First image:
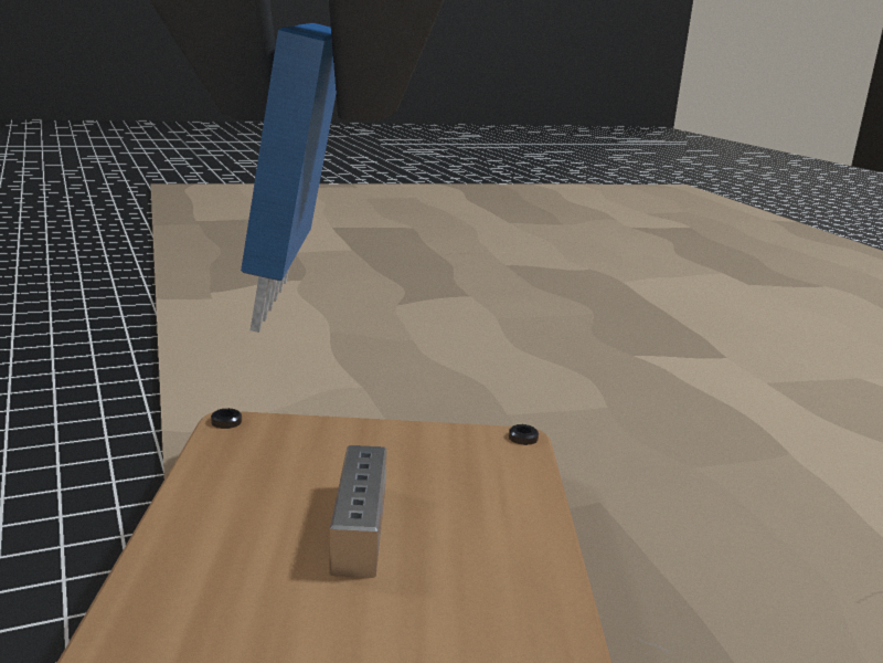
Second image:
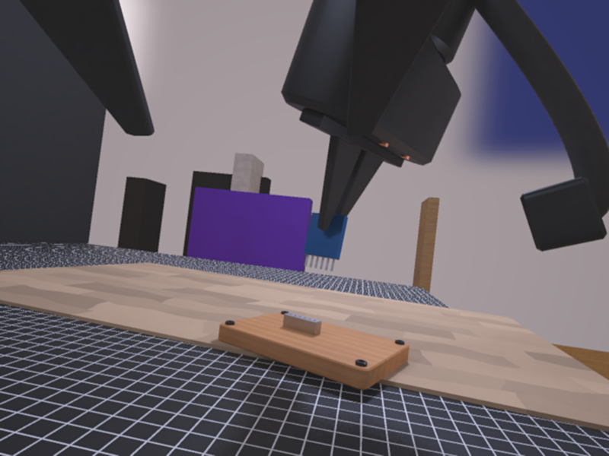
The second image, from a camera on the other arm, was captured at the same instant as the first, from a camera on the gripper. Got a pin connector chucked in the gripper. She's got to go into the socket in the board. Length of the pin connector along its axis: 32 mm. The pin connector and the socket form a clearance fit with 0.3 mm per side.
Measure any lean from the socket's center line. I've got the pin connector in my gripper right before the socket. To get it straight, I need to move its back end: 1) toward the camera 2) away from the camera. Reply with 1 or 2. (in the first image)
2

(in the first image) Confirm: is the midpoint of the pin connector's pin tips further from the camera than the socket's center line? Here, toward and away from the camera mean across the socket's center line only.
no

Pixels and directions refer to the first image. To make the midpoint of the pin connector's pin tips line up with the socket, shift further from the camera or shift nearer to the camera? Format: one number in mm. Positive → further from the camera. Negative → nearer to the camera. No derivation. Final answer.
12.0

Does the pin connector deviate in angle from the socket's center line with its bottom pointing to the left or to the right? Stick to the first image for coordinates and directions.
left

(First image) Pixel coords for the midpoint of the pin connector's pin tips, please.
(269, 304)

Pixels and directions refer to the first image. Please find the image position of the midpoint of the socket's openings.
(361, 482)

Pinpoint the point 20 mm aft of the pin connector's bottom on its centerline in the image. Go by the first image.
(297, 142)

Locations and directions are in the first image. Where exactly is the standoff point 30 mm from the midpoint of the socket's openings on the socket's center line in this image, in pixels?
(367, 292)

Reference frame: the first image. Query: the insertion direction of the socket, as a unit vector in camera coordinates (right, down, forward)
[-0.06, 0.94, 0.35]

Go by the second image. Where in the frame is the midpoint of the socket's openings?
(302, 317)

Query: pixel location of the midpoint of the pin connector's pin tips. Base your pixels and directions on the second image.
(318, 268)

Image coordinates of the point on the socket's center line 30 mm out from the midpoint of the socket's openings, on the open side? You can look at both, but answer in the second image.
(308, 268)

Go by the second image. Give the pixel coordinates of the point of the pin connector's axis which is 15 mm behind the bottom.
(323, 243)

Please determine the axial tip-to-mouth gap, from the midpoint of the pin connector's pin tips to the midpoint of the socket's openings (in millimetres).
32.1

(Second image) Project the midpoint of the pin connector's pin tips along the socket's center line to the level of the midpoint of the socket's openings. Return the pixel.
(311, 324)

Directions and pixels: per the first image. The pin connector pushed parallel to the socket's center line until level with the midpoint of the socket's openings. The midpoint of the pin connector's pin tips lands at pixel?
(271, 529)
